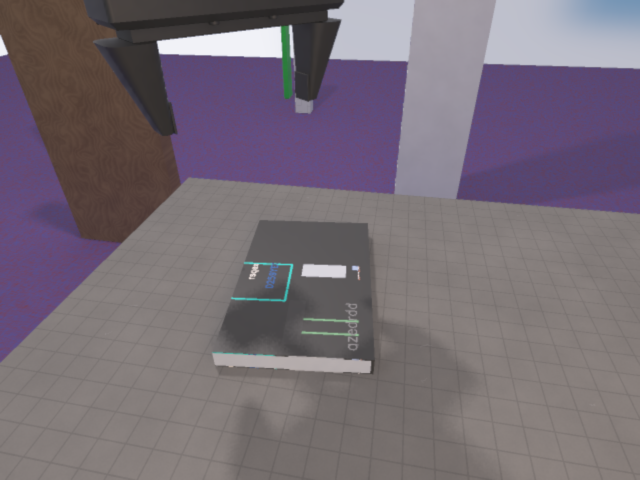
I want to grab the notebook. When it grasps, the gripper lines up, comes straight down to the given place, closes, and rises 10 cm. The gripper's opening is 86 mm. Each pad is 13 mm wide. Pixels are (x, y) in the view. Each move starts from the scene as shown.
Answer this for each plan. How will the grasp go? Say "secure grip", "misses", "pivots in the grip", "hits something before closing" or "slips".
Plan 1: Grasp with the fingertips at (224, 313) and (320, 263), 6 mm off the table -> hits something before closing
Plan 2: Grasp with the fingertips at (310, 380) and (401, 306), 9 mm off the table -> slips
